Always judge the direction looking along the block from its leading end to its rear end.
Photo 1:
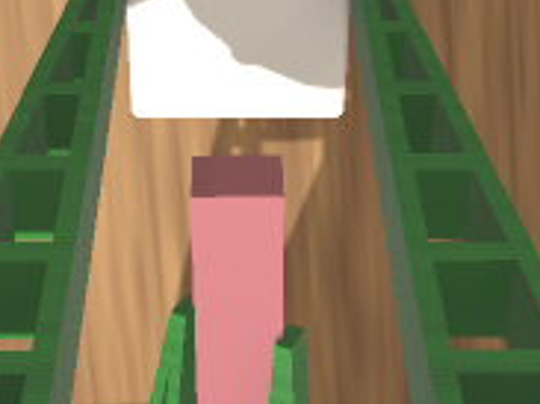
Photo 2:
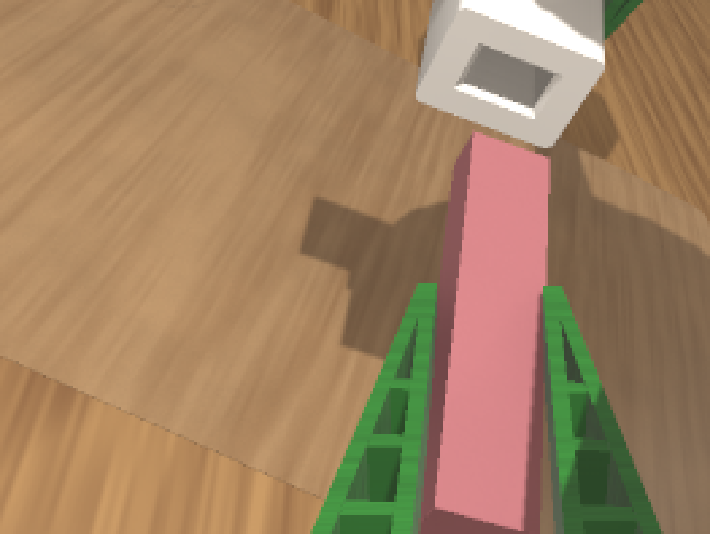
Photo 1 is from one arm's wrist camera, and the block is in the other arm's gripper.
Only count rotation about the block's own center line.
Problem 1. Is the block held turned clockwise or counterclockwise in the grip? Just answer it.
counterclockwise

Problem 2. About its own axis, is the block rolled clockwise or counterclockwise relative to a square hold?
counterclockwise
